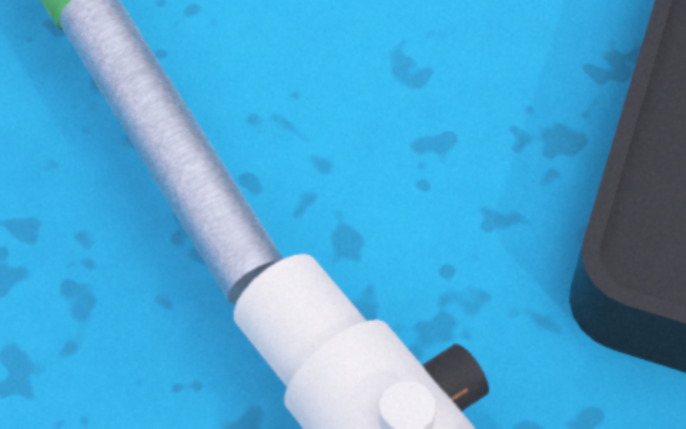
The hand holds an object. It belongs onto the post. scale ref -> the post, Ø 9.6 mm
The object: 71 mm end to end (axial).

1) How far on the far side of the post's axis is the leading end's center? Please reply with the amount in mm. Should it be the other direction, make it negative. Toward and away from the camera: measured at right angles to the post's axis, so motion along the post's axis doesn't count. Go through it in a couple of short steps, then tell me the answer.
Leading end at (273, 289), post at (257, 282)
Gap along the axis ≈ 2.2 mm
Pushed straight on, it lands at (266, 276)
Its miss has a component of 0.7 px nearer to the camera
Scale that way ≈ 2.97 px/mm
Offset = 0.7 / 2.97 = 0.2 mm
So: -0.2
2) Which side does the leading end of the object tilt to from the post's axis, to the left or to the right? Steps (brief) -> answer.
Leading end at (273, 289)
20 mm back along its center line: (362, 396)
If it were straight, that would be at (347, 408)
The difference has a component of 18.0 px to the right
At about 7.57 px/mm, that's 18.0 / 7.57 = 2.4 mm
Its rear end leans asin(2.4 / 20) = 7° that way, so its leading end points to the left
So: Left
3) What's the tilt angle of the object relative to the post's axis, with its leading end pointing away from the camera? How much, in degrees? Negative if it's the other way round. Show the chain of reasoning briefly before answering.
If it were straight, the object would be seen about 66° from end-on
It's seen about 66° from end-on
Its rear end leans 66 - 66 = 0°
So: 0
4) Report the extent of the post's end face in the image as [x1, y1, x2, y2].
[227, 260, 288, 304]
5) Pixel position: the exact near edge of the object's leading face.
(262, 271)
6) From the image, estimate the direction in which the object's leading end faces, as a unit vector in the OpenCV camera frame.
[-0.55, -0.64, 0.53]
